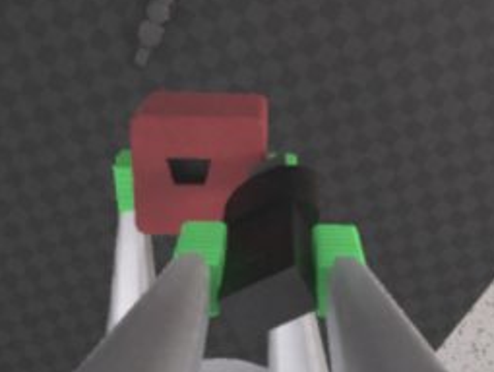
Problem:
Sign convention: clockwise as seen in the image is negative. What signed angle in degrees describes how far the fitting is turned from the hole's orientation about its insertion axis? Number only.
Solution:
29
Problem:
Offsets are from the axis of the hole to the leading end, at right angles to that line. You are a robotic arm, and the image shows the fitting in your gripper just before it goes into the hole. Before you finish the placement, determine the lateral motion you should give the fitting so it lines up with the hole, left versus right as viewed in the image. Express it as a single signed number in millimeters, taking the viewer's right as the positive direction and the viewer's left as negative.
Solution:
-23.8 mm
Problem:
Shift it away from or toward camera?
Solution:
Away
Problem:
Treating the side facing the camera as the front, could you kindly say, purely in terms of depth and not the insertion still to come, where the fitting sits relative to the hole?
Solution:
In front of it
